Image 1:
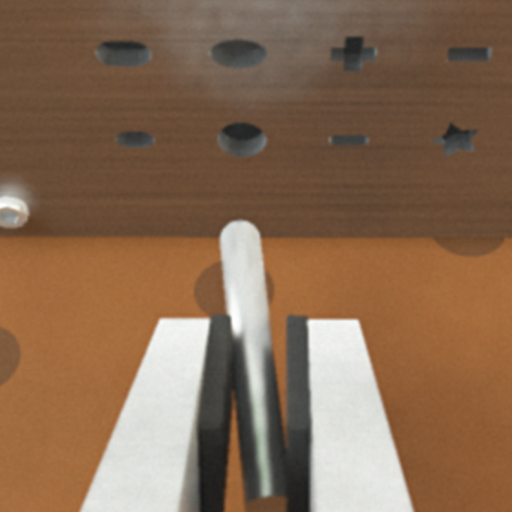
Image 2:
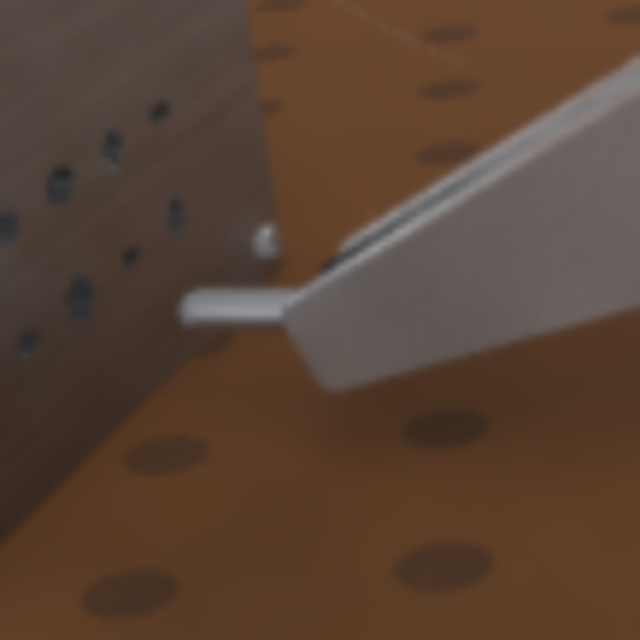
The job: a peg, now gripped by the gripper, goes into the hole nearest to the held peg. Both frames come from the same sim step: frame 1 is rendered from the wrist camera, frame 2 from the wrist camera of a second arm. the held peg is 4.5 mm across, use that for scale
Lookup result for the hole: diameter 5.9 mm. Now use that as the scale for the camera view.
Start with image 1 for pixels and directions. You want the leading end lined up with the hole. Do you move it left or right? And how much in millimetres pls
0.0 mm
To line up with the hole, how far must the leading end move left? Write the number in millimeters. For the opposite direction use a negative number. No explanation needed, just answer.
0.0
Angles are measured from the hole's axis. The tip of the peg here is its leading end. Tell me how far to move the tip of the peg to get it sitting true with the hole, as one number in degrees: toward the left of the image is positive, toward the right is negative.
-6°
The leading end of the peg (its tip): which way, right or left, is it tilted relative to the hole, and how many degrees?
Left, 6°
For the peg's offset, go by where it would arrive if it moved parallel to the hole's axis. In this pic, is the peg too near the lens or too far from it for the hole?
Too far
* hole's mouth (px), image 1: [241, 139]
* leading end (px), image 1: [238, 225]
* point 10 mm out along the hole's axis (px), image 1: [239, 201]
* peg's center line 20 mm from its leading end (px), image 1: [254, 373]
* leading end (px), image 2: [181, 311]
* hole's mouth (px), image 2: [81, 298]
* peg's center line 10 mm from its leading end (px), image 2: [265, 311]
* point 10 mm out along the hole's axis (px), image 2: [159, 300]
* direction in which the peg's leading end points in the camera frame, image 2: [-0.96, -0.02, 0.27]
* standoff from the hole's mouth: 12.6 mm
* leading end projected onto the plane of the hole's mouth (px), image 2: [82, 307]
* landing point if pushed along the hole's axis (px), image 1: [241, 147]
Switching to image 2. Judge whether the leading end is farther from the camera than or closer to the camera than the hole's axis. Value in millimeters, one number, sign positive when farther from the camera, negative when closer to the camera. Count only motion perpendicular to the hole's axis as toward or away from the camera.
0.5
